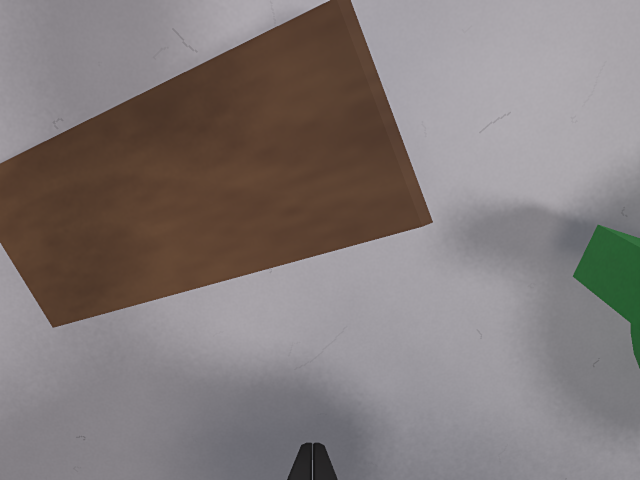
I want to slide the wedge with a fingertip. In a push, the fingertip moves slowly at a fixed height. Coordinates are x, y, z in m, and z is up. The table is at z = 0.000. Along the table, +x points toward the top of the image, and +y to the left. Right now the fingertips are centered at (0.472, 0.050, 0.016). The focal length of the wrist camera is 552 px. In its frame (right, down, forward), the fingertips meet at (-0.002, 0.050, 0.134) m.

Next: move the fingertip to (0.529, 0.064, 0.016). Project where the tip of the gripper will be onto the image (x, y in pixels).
(245, 222)

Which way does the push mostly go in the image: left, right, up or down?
up

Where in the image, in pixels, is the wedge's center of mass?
(230, 168)

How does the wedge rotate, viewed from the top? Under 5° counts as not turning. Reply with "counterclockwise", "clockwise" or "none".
none
